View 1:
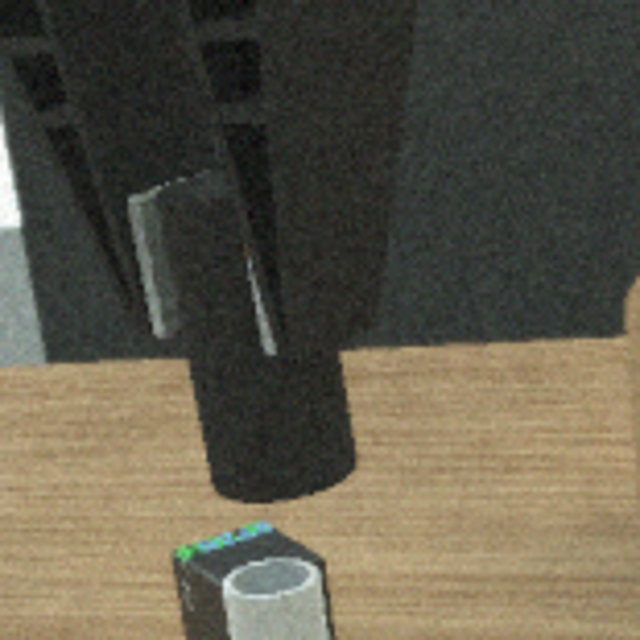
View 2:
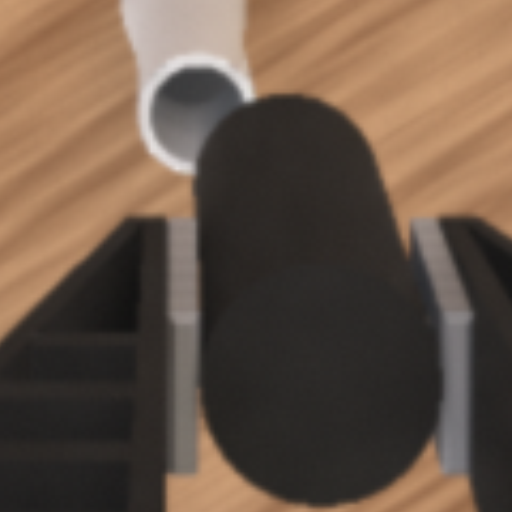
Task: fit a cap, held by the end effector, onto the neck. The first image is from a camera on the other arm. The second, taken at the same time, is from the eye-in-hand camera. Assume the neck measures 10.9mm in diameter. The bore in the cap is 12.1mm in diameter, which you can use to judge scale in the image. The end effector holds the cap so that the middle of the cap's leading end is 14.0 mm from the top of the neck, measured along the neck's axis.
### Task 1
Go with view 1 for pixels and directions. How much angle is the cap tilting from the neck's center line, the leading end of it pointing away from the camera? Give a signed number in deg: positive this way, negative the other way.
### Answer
0
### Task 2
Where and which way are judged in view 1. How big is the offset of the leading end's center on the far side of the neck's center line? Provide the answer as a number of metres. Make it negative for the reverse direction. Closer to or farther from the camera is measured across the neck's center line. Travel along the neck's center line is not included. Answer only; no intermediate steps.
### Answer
-0.0060
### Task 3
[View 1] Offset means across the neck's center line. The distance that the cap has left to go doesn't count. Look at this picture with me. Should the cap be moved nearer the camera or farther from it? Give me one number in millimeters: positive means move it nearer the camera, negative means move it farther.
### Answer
-6.0 mm
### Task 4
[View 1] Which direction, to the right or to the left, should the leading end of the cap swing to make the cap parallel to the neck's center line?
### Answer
left
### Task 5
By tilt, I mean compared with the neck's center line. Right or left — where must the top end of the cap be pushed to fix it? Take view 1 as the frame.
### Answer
It must be pushed to the right.
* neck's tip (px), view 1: [270, 577]
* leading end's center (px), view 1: [285, 475]
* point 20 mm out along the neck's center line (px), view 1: [245, 408]
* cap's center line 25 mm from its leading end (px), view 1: [242, 244]
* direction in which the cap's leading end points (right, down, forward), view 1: [0.19, 0.92, 0.34]
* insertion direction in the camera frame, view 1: [0.15, 0.93, 0.35]
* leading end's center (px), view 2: [286, 185]
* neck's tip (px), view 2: [198, 114]
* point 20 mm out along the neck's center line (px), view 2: [208, 198]
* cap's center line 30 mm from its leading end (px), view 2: [319, 373]
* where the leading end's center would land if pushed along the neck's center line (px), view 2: [271, 128]
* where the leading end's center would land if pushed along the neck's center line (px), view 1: [302, 596]
